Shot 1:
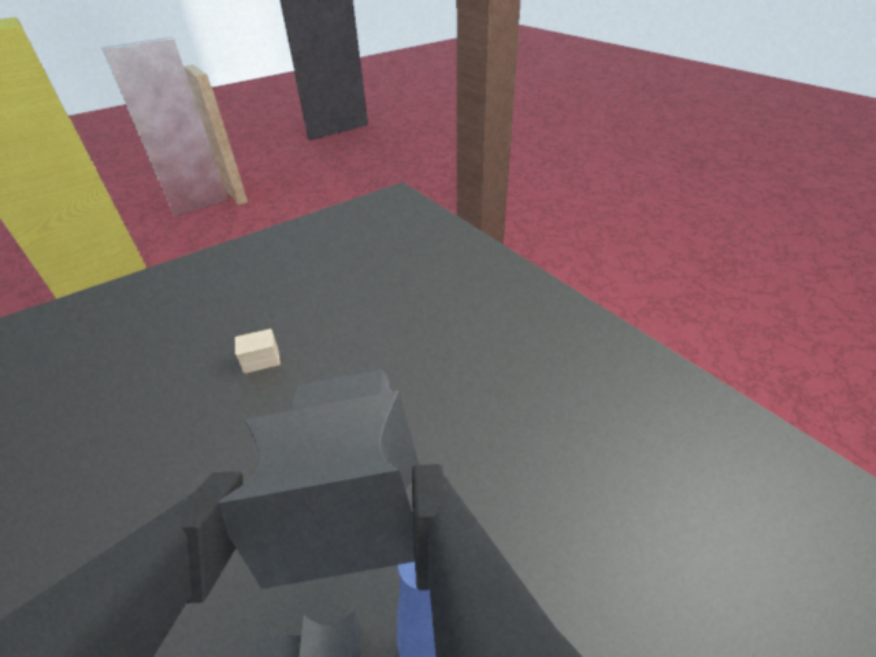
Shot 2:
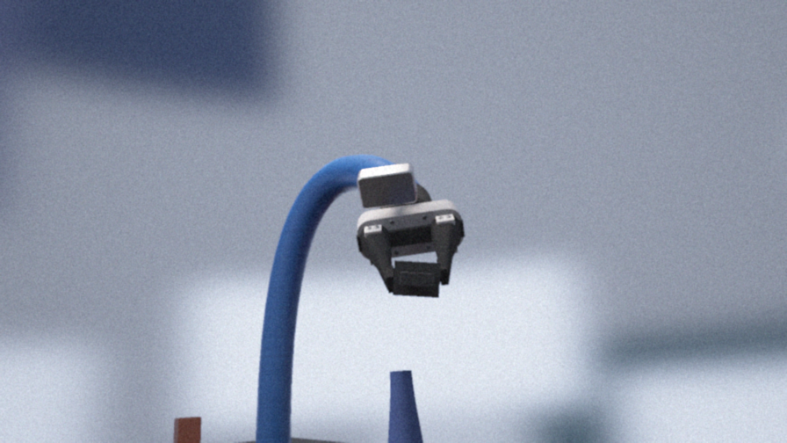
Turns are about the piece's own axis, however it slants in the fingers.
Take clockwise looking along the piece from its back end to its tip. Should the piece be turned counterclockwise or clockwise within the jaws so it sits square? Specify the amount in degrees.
11 degrees clockwise
